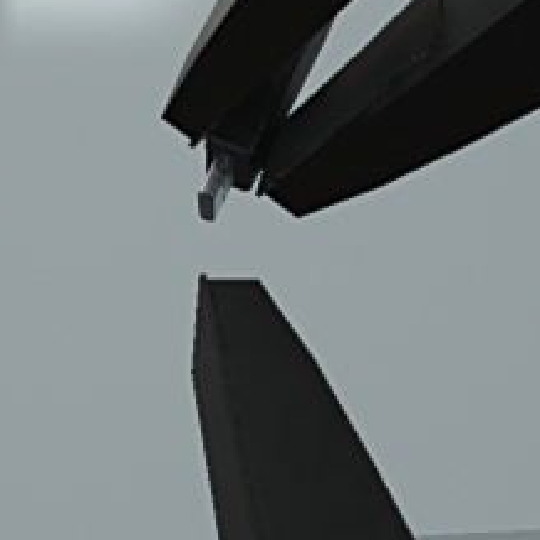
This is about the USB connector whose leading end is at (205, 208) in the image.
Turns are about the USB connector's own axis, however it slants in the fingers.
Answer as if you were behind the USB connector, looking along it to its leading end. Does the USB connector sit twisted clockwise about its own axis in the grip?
yes
